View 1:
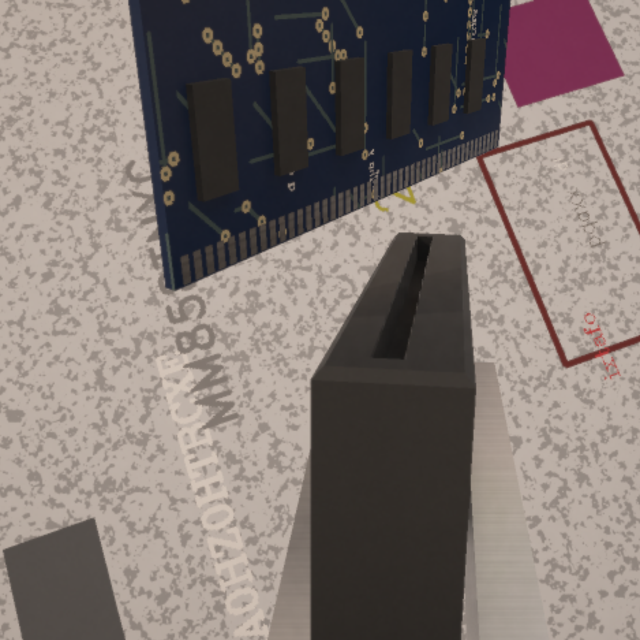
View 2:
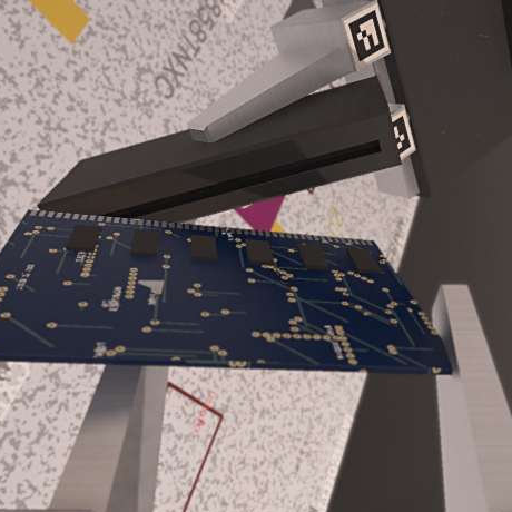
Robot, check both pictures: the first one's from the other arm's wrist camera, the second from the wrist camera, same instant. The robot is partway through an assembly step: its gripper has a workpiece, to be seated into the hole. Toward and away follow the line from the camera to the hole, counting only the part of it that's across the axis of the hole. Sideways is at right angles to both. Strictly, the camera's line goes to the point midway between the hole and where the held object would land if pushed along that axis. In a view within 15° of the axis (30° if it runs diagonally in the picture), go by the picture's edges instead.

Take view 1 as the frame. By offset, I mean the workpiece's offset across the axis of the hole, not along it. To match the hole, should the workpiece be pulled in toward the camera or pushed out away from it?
Pulled in
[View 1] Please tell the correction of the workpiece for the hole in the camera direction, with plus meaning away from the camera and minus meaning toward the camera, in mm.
-2.3 mm
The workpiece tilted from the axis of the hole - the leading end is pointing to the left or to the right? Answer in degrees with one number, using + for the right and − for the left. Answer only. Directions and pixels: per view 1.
0
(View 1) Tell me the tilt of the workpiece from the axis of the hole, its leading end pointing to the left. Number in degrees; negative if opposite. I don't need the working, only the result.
0
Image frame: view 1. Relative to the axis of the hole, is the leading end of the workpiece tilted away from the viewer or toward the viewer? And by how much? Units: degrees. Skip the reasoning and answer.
12 degrees away
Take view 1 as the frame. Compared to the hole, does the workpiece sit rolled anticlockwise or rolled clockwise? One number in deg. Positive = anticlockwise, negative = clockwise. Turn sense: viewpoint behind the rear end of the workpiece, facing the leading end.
-26
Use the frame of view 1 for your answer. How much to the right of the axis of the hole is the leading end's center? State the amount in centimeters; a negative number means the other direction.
-0.59
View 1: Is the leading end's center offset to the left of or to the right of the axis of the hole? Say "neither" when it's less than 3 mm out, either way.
Left
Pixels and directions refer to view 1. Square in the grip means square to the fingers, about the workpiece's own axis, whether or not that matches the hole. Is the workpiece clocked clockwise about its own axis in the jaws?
Yes
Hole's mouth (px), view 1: (413,274)
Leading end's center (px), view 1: (380,197)
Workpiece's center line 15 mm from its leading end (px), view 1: (381,106)
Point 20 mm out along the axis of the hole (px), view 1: (417,154)
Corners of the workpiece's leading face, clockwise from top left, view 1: (180,282), (487,148), (493,149), (190,285)
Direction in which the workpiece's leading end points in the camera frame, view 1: [-0.04, 0.89, 0.45]
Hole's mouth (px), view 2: (218,189)
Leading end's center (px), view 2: (213,228)
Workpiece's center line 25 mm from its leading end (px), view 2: (217,268)
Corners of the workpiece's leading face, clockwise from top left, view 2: (38,210), (366,239), (365,244), (38,215)
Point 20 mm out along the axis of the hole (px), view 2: (207,219)
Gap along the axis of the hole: 1.26 cm
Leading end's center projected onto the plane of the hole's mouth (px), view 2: (219,209)
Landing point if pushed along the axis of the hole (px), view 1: (379,271)
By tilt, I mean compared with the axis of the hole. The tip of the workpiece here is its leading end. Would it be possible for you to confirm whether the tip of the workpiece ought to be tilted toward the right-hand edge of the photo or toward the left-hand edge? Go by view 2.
It ought to be tilted toward the right-hand edge.
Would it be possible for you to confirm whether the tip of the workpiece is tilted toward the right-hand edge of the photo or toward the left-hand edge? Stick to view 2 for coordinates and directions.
It is tilted toward the left-hand edge.
